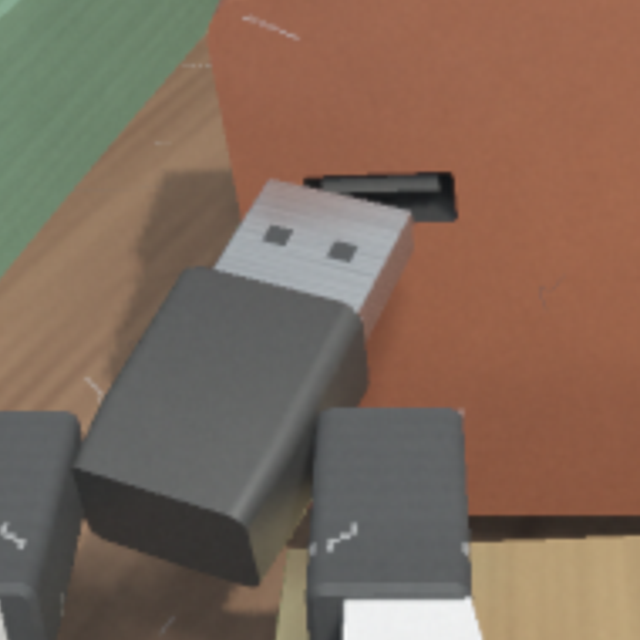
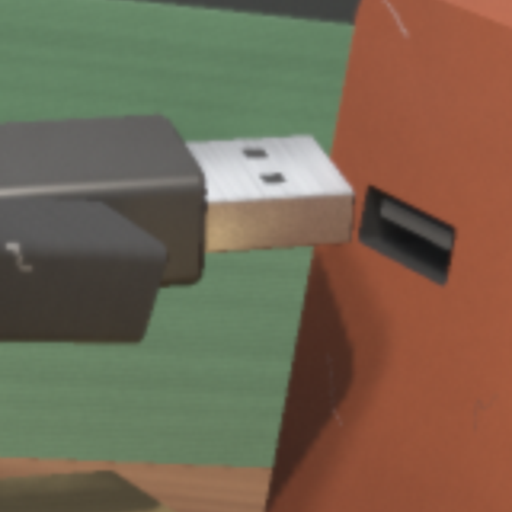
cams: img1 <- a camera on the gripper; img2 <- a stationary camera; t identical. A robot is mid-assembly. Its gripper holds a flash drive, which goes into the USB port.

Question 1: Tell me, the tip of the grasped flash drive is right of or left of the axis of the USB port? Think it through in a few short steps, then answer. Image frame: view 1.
Leading end at (341, 213), USB port at (380, 199)
Gap along the axis ≈ 6.6 mm
Pushed straight in, it lands at (352, 167)
Its miss has a component of 33.8 px left
Scale that way ≈ 12.28 px/mm
Offset = 33.8 / 12.28 = 2.8 mm
=> left
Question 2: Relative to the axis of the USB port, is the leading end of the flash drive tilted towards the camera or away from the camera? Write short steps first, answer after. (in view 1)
Leading end at (341, 213)
30 mm back along its center line: (170, 516)
If it were straight, that would be at (281, 480)
The difference has a component of 77.6 px away from the camera
At about 10.63 px/mm, that's 77.6 / 10.63 = 7.3 mm
Its back end leans asin(7.3 / 30) = 14° that way, so its leading end points towards the camera
=> towards
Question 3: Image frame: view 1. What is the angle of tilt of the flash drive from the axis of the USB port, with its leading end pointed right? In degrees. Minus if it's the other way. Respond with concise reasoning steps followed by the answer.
Leading end at (341, 213)
30 mm back along its center line: (170, 516)
If it were straight, that would be at (281, 480)
The difference has a component of 105.8 px left
At about 15.28 px/mm, that's 105.8 / 15.28 = 6.9 mm
Its back end leans asin(6.9 / 30) = 13° that way, so its leading end points right
=> 13
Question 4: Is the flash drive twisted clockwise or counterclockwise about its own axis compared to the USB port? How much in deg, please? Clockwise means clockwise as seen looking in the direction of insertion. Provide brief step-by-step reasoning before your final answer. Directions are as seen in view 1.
Across its leading end, its midline runs from (272, 196) to (414, 230)
Matched to the USB port, that would run from (273, 201) to (413, 225)
So it's rolled about 5° clockwise
=> clockwise, 5°
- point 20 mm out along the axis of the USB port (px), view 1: (350, 352)
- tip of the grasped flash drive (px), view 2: (332, 188)
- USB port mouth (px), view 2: (405, 234)
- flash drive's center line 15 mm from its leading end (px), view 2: (146, 200)
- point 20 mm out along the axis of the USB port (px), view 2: (195, 232)
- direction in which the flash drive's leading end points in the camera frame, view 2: [0.95, -0.04, 0.30]
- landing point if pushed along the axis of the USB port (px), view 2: (399, 189)
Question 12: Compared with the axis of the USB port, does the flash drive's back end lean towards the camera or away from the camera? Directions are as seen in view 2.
away
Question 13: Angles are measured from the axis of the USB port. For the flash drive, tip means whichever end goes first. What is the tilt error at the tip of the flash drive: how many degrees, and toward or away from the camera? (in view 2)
19° toward the camera
